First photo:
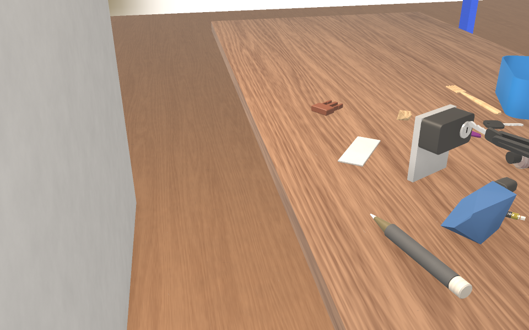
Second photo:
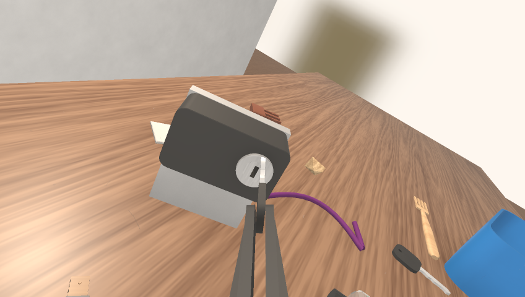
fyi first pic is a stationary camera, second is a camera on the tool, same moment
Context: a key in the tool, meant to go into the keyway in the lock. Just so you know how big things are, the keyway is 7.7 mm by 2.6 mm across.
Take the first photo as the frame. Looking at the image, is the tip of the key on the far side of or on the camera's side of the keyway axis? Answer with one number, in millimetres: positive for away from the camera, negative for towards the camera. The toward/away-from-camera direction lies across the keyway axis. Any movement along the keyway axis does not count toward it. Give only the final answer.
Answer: -3.6
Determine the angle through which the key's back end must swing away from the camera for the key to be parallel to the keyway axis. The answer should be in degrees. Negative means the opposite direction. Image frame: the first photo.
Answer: -10
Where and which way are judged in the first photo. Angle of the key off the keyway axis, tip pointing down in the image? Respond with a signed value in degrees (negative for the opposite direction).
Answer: -11
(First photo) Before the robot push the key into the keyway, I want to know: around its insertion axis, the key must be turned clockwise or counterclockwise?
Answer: Clockwise
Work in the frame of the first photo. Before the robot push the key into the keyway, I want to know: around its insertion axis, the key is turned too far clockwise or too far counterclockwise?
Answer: Too far counterclockwise
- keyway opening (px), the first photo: [466, 130]
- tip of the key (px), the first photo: [468, 122]
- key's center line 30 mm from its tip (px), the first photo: [491, 134]
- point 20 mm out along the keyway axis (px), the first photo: [481, 135]
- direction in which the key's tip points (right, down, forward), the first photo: [-0.64, -0.54, 0.54]
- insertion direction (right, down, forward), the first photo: [-0.60, -0.36, 0.72]
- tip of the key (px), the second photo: [263, 158]
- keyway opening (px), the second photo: [254, 172]
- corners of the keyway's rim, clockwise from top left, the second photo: [255, 165], [259, 167], [253, 178], [249, 176]
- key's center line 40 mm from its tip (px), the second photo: [260, 220]
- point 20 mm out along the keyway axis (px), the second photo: [253, 192]
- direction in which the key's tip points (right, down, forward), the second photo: [0.04, -0.66, 0.75]
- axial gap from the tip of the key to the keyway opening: 0.4 mm
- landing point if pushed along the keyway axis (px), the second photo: [263, 158]
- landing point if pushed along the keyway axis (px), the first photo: [468, 122]
